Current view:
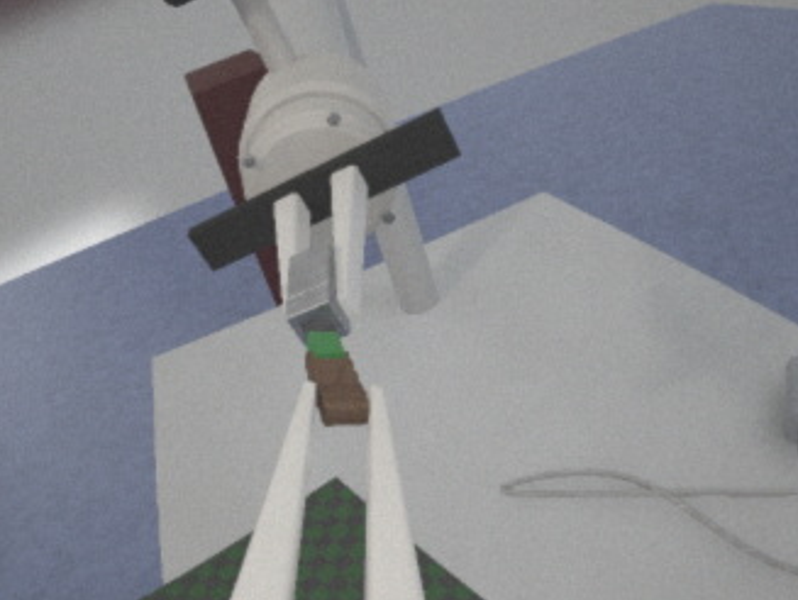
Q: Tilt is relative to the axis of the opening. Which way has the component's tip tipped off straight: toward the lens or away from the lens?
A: Away from the lens, by 7°.

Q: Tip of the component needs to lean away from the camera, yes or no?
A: No

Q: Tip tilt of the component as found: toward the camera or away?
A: As found, the tip is tilted 7° away from the camera.

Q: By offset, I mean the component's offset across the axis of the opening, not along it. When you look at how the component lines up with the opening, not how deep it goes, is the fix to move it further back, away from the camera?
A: Yes

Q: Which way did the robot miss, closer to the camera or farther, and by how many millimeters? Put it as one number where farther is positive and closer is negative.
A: -1.5 mm

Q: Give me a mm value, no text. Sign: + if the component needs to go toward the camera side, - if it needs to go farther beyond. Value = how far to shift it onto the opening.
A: -1.5

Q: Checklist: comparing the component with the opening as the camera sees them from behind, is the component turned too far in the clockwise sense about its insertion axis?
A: Yes

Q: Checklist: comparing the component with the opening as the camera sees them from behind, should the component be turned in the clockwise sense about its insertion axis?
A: No

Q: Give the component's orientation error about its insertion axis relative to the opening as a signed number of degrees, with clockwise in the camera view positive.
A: 35°

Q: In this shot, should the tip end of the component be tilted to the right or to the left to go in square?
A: It should be tilted to the right.

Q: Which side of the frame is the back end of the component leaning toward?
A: Right
